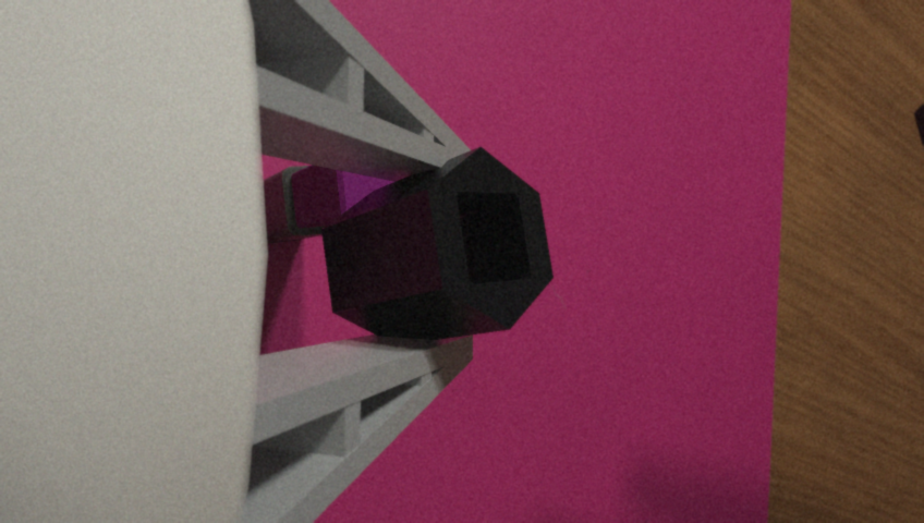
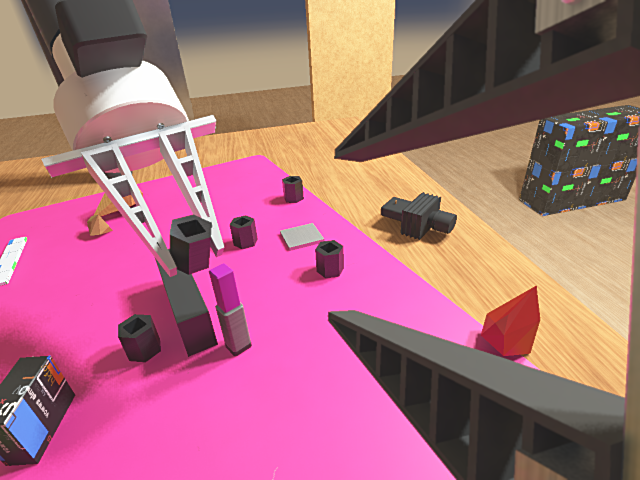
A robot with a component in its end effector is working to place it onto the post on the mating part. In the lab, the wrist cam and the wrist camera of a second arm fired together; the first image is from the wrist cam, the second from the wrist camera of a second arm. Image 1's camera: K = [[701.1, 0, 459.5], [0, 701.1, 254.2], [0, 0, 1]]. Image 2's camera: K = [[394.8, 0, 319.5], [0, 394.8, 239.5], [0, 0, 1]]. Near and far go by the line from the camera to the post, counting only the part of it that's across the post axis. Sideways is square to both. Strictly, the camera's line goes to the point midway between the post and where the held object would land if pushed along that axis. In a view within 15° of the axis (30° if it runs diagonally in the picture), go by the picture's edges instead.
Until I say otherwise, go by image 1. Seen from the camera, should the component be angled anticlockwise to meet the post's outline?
Yes
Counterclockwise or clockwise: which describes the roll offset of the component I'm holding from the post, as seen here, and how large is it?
Clockwise, 2.3°.
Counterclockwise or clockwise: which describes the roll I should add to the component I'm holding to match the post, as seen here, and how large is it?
Counterclockwise, 2.3°.
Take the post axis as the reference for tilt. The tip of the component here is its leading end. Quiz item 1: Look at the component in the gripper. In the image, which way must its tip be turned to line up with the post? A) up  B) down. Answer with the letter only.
A
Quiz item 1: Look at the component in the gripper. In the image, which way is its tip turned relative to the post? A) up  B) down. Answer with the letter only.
B
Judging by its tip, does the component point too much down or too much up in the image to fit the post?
down
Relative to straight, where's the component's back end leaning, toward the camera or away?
It's leaning away from the camera.
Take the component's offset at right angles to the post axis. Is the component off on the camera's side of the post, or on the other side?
the camera's side
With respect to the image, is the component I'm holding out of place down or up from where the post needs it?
down
